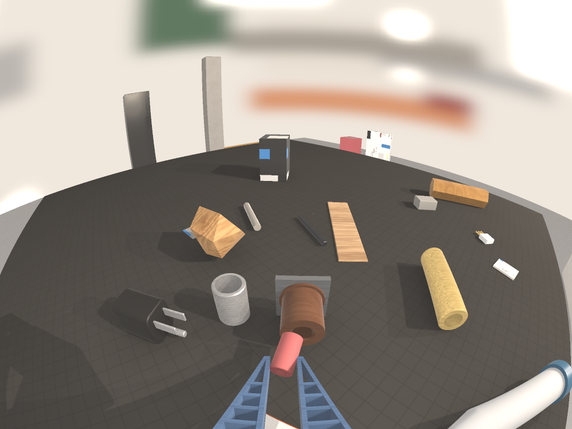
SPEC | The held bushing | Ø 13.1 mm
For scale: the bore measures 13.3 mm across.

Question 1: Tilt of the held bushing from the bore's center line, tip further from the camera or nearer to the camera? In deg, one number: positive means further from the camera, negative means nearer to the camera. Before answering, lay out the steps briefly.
Tip at (292,337)
20 mm back along its center line: (282,366)
If it were straight, that would be at (291,366)
The difference has a component of 1.4 px further from the camera
At about 0.81 px/mm, that's 1.4 / 0.81 = 1.7 mm
Its tail end leans asin(1.7 / 20) = 5° that way, so its tip points nearer to the camera
Final answer: -5

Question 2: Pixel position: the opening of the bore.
(302,334)

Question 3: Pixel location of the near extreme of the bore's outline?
(302,327)

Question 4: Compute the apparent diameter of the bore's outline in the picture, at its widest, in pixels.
22 px

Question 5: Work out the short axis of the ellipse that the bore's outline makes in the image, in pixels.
12 px

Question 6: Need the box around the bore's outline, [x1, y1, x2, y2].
[291, 327, 313, 339]

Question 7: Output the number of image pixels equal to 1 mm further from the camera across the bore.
0.9

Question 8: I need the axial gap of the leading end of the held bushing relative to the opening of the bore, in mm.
3.1 mm

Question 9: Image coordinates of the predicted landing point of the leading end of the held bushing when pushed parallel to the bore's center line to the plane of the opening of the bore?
(292,333)
